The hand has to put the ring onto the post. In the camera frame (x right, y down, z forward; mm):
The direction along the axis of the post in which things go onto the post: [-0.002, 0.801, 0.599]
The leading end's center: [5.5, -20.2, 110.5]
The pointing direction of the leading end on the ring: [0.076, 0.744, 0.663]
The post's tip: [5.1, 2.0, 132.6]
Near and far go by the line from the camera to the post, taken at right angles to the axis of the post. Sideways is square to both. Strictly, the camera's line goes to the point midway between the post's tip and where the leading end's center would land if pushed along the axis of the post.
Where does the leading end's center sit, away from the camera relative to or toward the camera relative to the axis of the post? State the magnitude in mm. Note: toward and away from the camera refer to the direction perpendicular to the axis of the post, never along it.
Toward, 4.4 mm
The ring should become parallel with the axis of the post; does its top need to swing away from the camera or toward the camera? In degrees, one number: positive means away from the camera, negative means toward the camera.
5
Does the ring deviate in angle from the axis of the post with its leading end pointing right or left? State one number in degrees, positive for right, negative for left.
4
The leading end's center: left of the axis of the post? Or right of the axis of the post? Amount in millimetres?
Right, 0.6 mm
